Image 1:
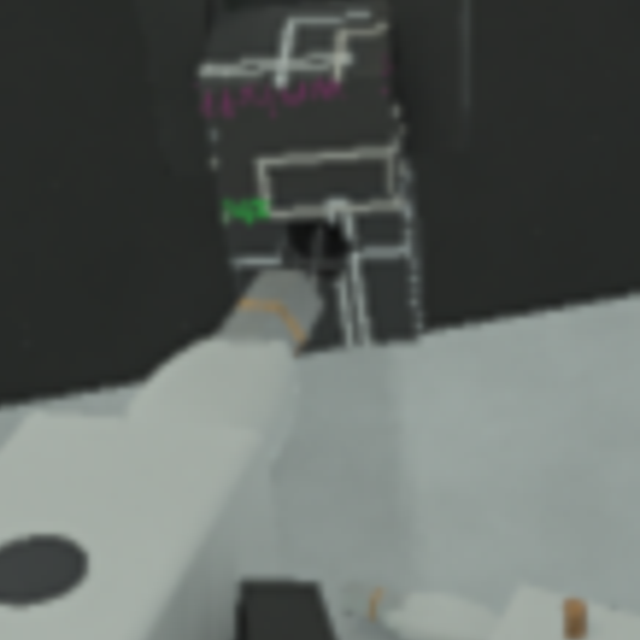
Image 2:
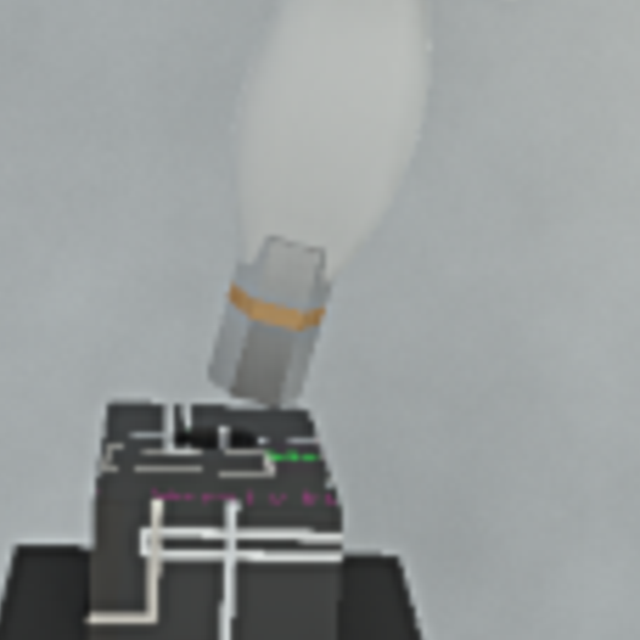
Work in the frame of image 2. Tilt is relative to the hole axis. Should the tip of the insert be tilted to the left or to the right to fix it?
The tip should be tilted to the right.
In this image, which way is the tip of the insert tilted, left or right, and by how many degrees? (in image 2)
Left, 12 degrees
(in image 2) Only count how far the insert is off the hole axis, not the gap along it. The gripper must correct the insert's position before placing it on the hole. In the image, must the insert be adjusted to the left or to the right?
To the left
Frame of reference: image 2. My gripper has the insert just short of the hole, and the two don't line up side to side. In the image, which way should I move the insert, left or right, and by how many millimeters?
Left, 2.8 mm
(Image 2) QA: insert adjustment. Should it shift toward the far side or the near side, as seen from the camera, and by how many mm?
Near side, 3.5 mm
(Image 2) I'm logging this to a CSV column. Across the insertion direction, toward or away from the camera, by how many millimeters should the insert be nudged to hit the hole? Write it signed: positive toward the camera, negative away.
3.5
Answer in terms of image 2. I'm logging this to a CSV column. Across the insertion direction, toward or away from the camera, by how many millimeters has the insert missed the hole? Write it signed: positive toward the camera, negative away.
-3.5
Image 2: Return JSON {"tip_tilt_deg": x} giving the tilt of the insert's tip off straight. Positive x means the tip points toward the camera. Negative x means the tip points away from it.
{"tip_tilt_deg": -7}
